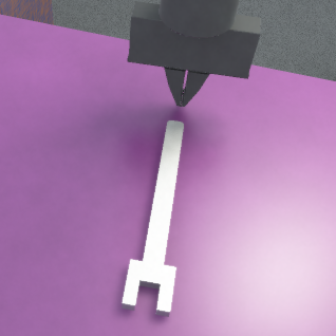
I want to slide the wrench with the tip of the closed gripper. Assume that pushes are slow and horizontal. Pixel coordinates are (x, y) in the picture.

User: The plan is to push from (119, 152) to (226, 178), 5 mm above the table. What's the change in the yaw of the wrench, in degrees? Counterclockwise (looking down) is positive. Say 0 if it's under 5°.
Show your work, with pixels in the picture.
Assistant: In the picture, it goes mostly right.
The center of mass is at (161, 213).
The push's line passes above the center of mass.
Pushing right, above the center of mass, turns it clockwise.
Answer: -34
